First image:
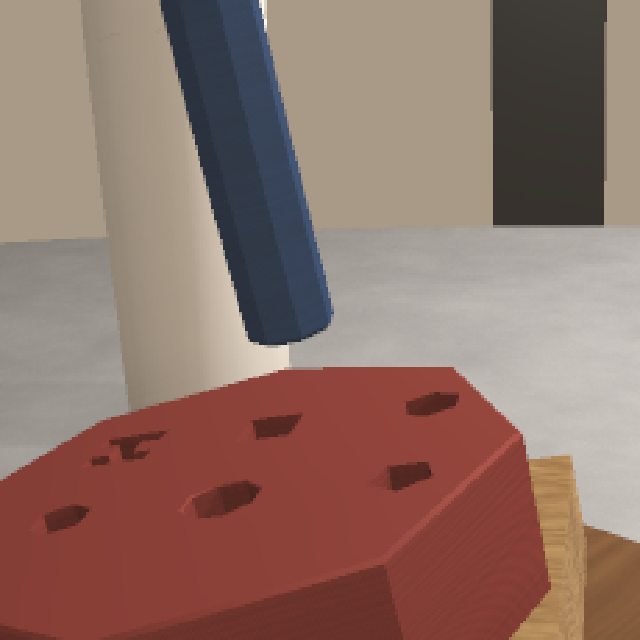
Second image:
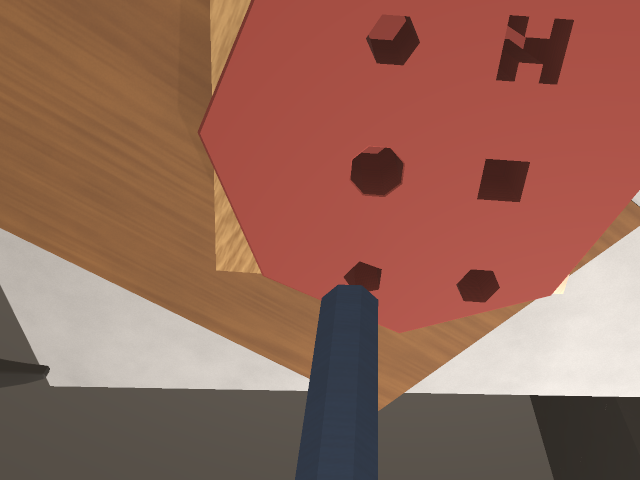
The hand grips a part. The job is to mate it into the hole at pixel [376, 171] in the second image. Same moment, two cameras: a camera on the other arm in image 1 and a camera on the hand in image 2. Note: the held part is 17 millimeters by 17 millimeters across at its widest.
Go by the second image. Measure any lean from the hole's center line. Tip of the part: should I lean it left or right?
Left.
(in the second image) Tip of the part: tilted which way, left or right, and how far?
3.6° to the right
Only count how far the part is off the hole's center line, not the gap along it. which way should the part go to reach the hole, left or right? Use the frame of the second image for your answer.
right
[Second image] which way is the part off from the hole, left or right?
left
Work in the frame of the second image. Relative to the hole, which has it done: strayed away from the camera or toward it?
away
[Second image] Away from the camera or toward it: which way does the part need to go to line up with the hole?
toward
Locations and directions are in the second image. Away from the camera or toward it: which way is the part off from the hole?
away
